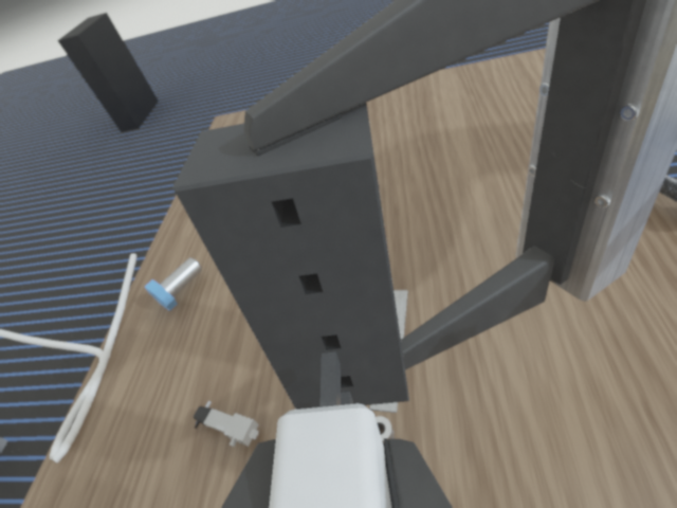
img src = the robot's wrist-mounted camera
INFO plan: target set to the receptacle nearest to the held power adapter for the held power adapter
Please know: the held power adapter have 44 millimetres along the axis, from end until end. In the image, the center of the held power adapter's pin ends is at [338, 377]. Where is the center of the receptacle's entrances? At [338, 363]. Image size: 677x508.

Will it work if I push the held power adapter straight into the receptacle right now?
Yes. It's lined up and straight, so push it straight in.

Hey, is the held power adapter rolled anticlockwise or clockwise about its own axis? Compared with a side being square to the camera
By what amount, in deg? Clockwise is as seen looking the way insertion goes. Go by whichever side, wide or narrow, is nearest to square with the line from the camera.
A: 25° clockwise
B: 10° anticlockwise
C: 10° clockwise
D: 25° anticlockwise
B

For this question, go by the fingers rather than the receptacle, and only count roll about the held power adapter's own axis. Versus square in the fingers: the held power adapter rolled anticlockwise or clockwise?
anticlockwise

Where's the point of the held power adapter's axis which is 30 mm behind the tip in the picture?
[339, 491]

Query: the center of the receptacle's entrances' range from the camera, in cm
12.8 cm

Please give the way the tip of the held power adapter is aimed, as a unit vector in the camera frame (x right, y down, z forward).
[-0.01, -0.69, 0.73]

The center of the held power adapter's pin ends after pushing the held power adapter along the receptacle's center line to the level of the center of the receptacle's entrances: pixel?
[338, 363]

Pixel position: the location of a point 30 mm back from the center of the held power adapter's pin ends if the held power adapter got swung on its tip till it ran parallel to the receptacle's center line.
[339, 490]
